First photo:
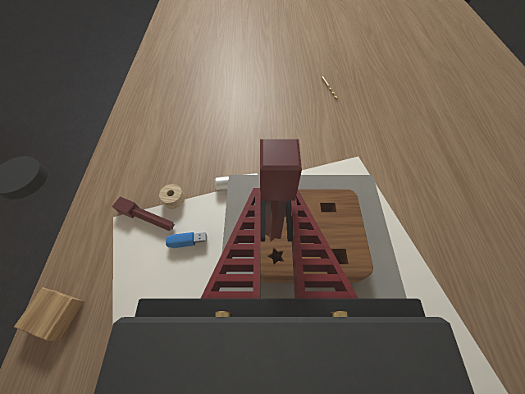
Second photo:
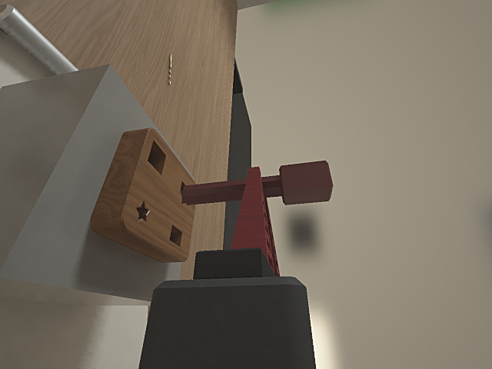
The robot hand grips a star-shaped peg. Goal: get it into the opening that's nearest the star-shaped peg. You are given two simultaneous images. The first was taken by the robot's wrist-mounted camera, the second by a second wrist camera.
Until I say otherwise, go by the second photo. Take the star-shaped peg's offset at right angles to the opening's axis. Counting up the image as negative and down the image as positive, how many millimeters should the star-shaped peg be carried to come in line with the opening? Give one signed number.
+6.3 mm
